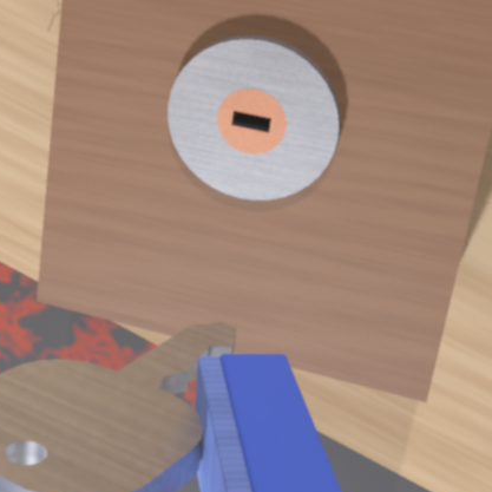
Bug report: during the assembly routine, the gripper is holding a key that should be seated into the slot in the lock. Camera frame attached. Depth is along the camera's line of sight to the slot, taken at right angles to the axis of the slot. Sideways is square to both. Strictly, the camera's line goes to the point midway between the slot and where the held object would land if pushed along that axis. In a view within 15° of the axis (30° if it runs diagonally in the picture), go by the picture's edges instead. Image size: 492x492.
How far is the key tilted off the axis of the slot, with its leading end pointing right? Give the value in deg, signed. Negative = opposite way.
18.9

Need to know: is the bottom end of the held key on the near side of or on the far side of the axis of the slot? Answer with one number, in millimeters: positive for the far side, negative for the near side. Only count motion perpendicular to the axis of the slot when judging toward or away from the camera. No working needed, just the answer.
-15.3

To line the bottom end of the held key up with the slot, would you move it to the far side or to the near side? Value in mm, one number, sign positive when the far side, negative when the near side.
15.3

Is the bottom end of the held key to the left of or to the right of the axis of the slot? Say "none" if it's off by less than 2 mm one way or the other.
right

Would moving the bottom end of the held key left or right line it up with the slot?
left

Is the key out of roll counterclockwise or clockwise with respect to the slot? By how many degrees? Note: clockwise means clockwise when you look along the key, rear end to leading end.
counterclockwise, 5.0°

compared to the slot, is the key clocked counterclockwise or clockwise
counterclockwise

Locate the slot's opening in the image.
(251, 121)

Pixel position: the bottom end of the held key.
(228, 334)

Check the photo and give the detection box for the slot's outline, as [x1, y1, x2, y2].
[231, 110, 271, 132]

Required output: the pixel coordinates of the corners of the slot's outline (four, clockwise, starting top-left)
(233, 110), (271, 118), (269, 132), (231, 125)

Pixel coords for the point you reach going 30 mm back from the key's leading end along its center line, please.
(66, 441)

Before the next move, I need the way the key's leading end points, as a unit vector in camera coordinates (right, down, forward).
[0.63, -0.24, 0.74]

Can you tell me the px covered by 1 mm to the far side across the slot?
5.2

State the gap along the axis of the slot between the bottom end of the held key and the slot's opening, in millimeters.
87.9 mm

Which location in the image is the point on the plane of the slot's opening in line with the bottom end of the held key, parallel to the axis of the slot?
(346, 77)
